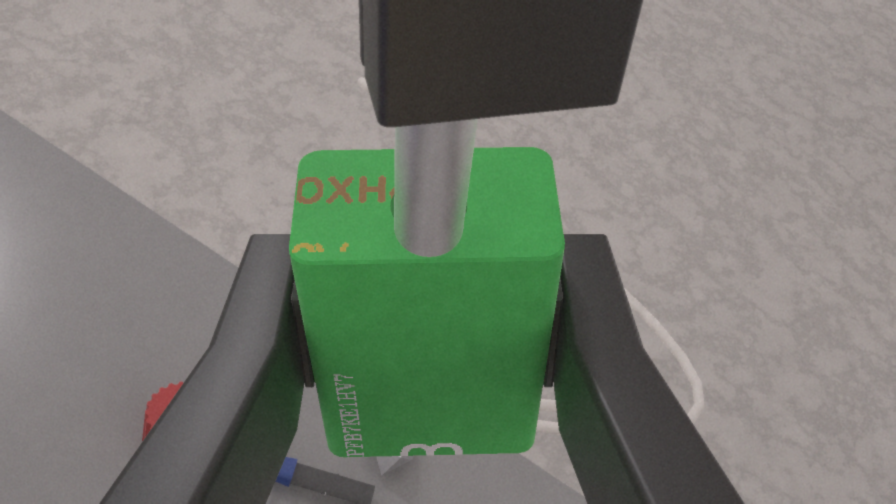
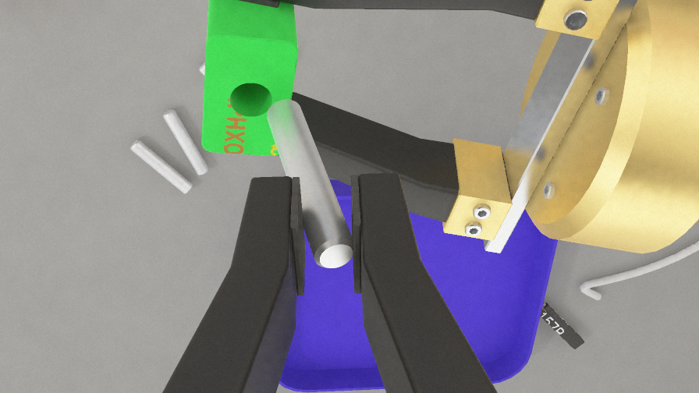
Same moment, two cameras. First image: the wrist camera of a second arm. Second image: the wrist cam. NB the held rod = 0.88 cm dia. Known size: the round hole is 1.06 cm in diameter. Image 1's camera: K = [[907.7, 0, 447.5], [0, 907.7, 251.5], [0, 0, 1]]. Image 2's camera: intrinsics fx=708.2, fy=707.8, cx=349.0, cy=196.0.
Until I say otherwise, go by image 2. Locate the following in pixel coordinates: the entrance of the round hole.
(251, 100)
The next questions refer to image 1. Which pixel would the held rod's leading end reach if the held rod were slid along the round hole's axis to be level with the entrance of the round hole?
(428, 248)
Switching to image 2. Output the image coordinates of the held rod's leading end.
(283, 111)
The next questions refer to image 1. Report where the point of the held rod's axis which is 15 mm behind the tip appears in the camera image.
(433, 160)
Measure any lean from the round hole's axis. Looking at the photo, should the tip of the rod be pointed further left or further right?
It should be pointed further right.
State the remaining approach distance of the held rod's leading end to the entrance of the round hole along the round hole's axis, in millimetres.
3.5 mm
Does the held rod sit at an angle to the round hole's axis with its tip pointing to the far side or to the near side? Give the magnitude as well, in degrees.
10° to the far side
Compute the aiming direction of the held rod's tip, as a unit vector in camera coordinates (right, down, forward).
[-0.06, 0.51, 0.86]
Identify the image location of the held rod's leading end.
(428, 230)
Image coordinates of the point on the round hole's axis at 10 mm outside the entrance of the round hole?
(428, 151)
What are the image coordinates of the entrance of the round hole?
(428, 205)
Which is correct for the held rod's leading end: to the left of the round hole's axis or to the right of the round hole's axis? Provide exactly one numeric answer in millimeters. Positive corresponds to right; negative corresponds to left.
-0.1
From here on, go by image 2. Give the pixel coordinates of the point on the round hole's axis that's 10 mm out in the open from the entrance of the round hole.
(251, 125)
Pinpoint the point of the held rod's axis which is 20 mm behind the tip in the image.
(302, 163)
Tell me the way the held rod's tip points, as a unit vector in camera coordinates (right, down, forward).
[-0.28, -0.67, 0.69]
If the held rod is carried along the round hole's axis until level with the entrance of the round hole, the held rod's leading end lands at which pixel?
(282, 103)
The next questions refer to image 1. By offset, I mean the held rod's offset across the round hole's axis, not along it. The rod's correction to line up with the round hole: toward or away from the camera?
Away
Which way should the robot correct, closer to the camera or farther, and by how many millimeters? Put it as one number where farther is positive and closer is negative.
+7.9 mm
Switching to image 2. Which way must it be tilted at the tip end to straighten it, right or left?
right
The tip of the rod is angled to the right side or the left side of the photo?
It is angled to the left side.
